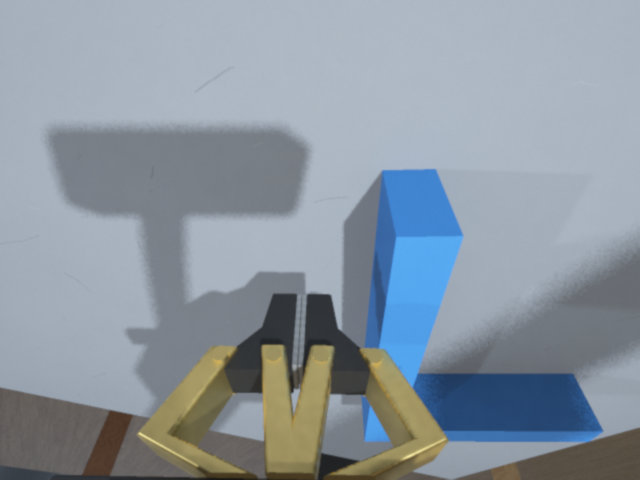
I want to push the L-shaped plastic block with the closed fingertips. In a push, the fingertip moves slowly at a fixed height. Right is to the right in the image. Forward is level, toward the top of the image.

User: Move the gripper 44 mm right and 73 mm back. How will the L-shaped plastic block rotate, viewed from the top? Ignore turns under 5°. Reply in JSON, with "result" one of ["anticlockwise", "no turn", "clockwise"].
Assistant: {"result": "no turn"}

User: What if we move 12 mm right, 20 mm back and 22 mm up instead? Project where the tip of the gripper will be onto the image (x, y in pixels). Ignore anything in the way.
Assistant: (337, 397)

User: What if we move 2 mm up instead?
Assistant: (302, 312)
